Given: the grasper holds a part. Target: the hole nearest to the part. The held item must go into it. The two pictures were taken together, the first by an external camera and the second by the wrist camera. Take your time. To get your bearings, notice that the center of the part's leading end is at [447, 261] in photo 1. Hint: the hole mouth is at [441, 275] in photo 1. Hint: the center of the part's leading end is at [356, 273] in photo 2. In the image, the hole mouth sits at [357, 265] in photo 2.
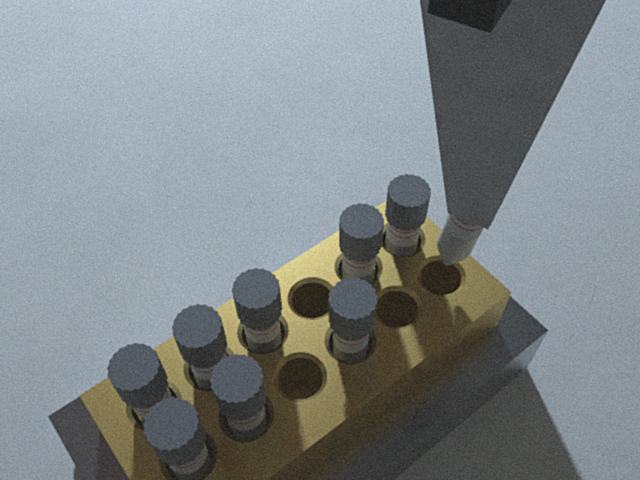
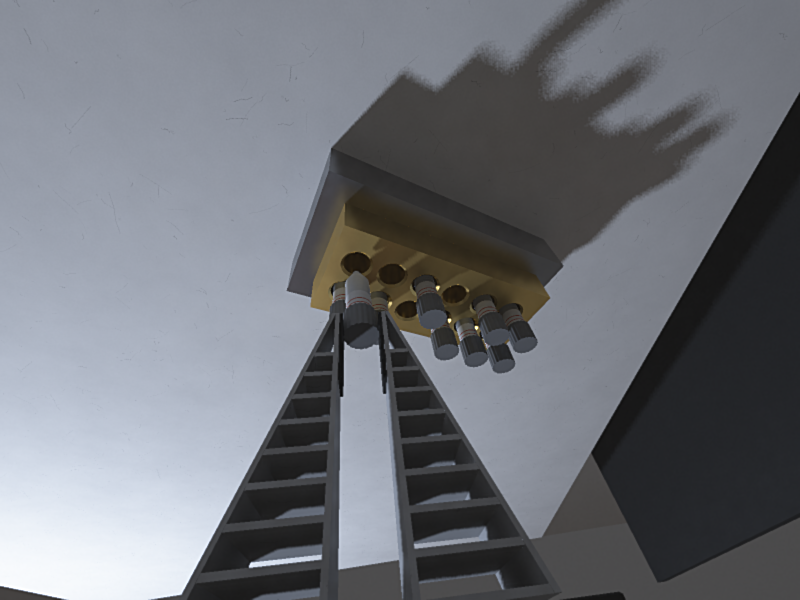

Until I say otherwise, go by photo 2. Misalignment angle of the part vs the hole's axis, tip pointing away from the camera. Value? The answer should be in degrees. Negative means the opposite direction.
+6
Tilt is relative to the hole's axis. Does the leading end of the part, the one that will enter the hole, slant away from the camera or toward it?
away
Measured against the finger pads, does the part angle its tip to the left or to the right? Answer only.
left
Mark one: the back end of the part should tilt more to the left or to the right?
left
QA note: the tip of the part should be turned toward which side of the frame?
Right
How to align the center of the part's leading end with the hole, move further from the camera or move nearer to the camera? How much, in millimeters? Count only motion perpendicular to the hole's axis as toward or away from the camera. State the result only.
1 mm further
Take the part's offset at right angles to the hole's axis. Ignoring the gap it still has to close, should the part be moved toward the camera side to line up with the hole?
No
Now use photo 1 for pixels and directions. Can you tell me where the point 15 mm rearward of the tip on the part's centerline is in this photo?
[457, 240]
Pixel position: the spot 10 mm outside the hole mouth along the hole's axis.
[445, 260]
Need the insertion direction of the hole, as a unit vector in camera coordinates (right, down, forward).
[0.01, 0.59, 0.81]
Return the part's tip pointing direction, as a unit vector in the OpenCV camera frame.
[-0.06, 0.52, 0.85]
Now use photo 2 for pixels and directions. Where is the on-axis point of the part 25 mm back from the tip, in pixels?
[358, 300]
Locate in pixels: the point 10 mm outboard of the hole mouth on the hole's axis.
[357, 276]
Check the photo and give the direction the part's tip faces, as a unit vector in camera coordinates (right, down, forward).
[-0.15, -0.59, 0.80]
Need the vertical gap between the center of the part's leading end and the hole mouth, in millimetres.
9
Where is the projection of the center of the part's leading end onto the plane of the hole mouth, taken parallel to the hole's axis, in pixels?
[355, 264]
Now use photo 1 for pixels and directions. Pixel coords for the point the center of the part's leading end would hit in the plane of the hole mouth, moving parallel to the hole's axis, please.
[443, 274]
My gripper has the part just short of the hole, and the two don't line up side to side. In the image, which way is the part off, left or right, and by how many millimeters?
Right, 1 mm
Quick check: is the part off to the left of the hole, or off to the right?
It's off to the right.
